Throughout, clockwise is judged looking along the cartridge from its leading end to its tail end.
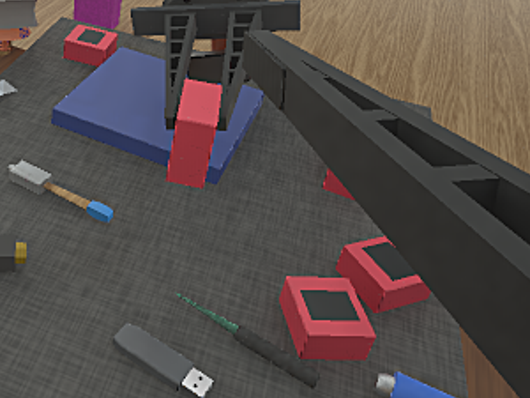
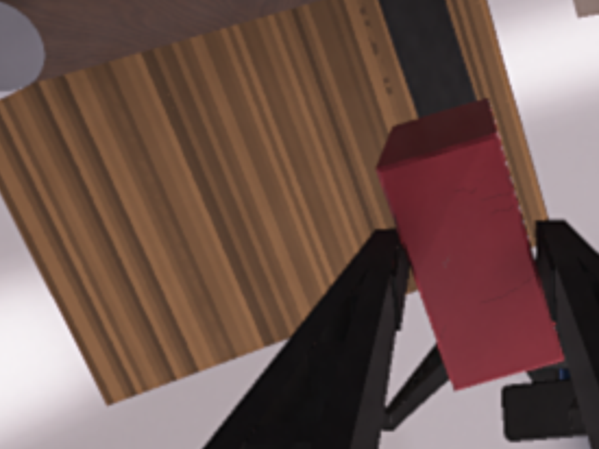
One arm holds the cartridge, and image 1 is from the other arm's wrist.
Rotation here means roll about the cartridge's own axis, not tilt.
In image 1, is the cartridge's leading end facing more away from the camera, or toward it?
Toward

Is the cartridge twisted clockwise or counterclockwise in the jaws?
Clockwise

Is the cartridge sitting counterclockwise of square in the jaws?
No
